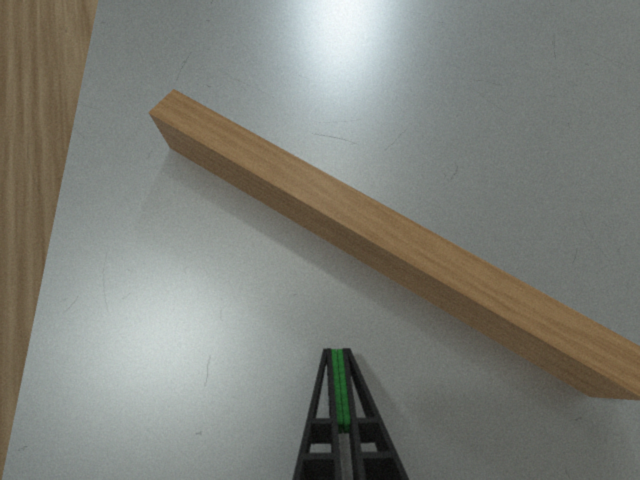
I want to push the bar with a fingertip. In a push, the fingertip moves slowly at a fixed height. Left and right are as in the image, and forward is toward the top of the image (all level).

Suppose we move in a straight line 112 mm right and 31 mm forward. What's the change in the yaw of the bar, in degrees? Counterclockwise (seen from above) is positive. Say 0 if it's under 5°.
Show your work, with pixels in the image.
The push goes from [336, 353] to [608, 274].
In the image, it goes mostly right.
The center of mass is at [366, 232].
The push's line passes below the center of mass.
Pushing right, below the center of mass, turns it counterclockwise.
Answer: 19

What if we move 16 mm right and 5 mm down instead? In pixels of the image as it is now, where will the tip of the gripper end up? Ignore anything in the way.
[376, 355]

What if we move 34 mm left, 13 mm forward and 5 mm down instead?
[248, 319]
